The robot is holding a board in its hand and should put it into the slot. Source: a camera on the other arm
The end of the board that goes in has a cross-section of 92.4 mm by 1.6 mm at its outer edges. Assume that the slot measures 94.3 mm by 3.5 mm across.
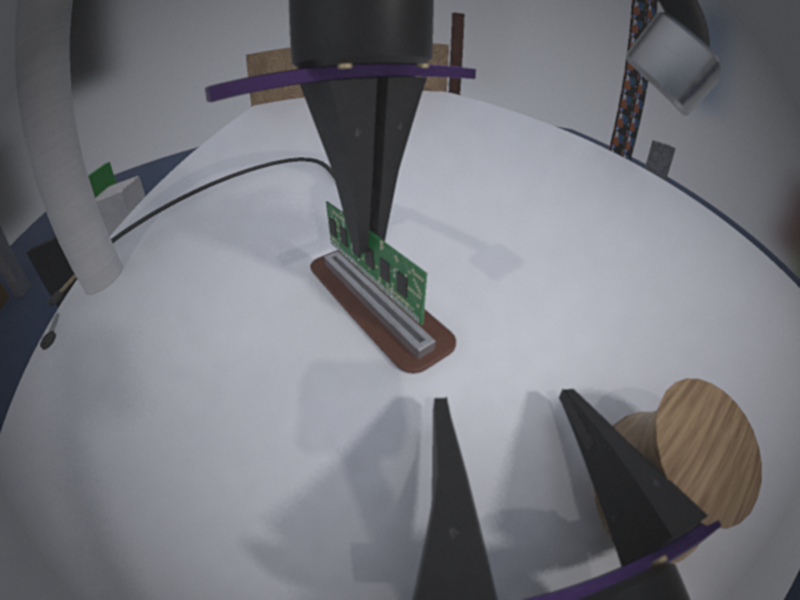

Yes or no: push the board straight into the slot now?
Yes. It's lined up and straight, so guide it straight in.
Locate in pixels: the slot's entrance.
(370, 291)
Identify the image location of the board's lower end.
(369, 277)
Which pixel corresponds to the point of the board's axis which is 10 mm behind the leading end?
(368, 262)
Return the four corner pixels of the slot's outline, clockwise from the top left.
(331, 256), (335, 255), (424, 338), (419, 342)
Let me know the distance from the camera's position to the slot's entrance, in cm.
18.7 cm
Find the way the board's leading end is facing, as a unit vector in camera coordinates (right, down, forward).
[-0.01, 0.75, 0.66]
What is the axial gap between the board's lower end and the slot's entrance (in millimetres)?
10
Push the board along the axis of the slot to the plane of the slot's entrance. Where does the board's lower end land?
(370, 290)
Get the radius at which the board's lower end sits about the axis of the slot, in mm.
1
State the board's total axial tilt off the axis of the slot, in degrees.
0
